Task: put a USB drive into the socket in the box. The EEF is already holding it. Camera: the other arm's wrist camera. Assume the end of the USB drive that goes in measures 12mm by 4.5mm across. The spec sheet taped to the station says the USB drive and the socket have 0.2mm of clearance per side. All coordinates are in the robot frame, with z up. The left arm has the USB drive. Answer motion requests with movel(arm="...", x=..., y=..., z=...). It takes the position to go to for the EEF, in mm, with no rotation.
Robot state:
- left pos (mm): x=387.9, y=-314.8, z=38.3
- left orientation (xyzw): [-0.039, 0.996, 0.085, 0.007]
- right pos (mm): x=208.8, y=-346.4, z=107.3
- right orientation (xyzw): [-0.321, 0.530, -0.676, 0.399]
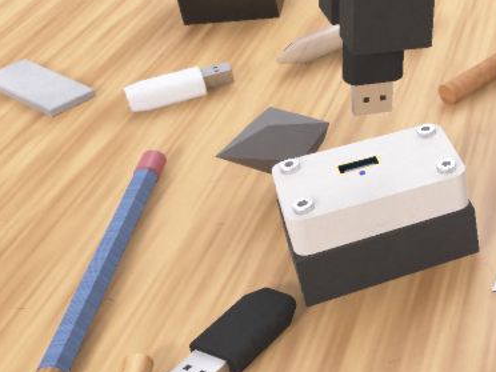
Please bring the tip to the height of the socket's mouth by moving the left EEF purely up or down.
movel(arm="left", x=387.9, y=-314.8, z=20.6)
